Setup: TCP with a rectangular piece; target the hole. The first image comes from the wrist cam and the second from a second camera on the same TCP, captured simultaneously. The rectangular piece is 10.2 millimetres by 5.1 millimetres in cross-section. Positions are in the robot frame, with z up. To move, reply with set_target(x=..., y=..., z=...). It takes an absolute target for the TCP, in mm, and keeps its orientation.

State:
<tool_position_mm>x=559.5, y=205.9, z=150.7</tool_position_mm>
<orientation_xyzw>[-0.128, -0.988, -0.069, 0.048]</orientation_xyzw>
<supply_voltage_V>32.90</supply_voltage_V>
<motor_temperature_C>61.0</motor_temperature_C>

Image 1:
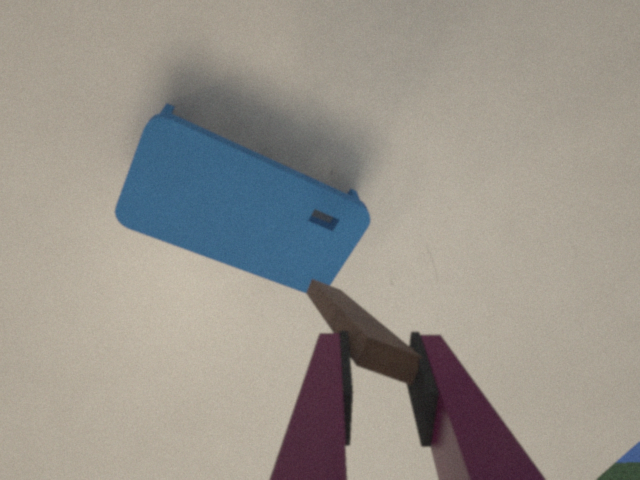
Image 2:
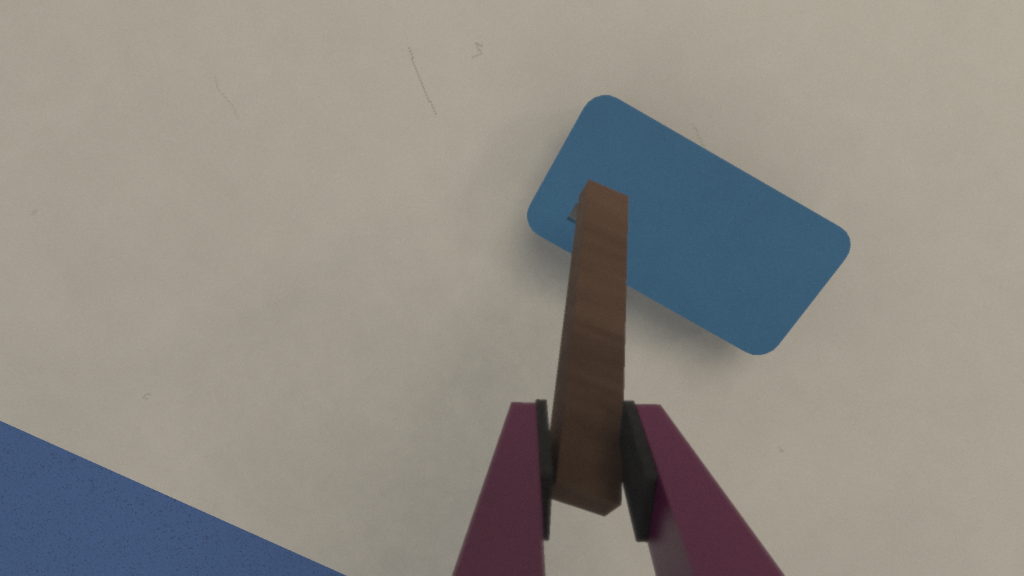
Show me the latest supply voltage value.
32.90 V
